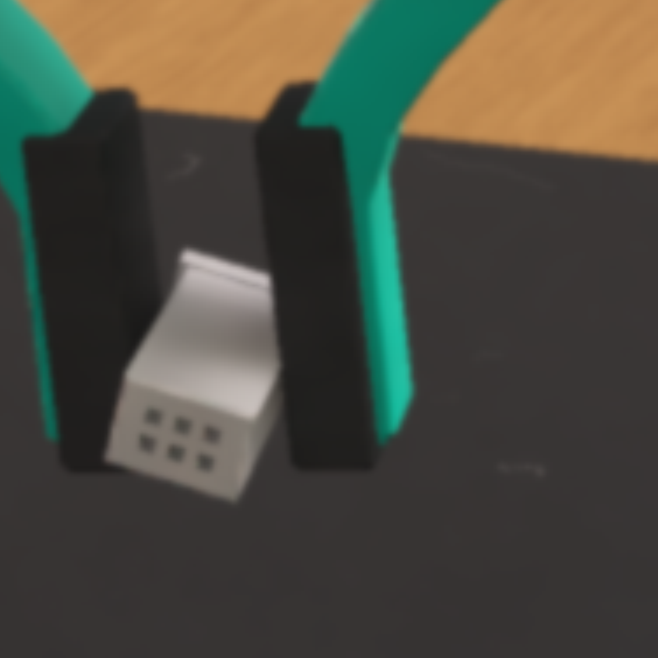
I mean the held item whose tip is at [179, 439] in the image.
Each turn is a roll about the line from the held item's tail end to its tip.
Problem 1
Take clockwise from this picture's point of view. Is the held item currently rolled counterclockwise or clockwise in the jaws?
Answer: Clockwise
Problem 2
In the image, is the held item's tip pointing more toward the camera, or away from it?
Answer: Toward
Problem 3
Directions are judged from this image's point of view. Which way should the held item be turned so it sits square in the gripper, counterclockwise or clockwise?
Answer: Counterclockwise
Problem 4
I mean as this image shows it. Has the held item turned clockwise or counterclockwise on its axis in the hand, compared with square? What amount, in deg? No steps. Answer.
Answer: 20° clockwise
